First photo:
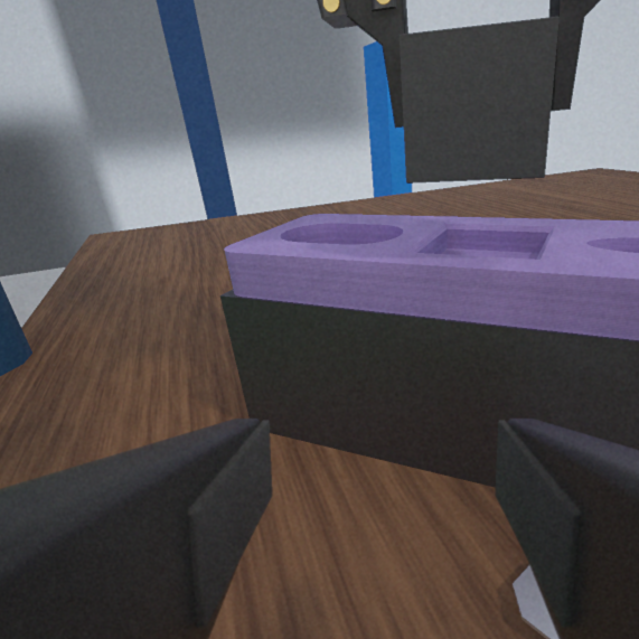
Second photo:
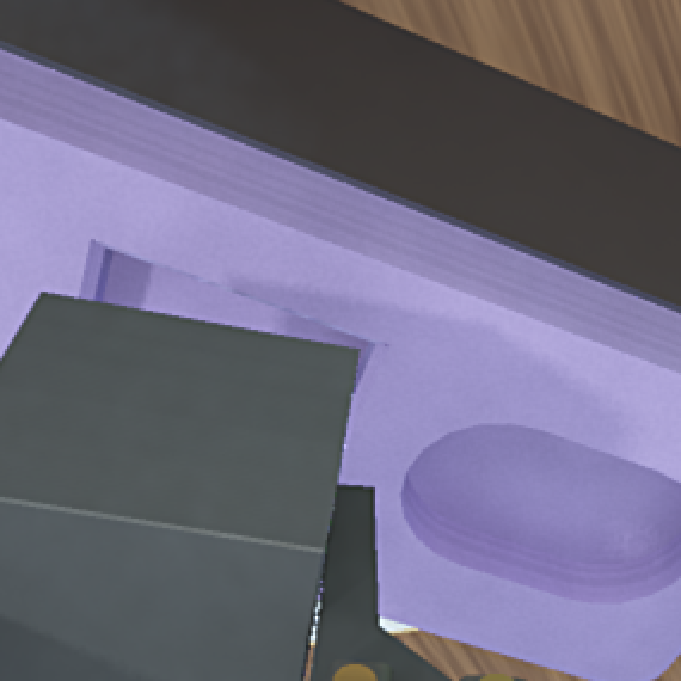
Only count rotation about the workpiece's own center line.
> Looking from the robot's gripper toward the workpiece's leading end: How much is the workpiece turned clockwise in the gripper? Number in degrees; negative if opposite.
6
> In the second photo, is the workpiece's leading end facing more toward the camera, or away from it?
Away
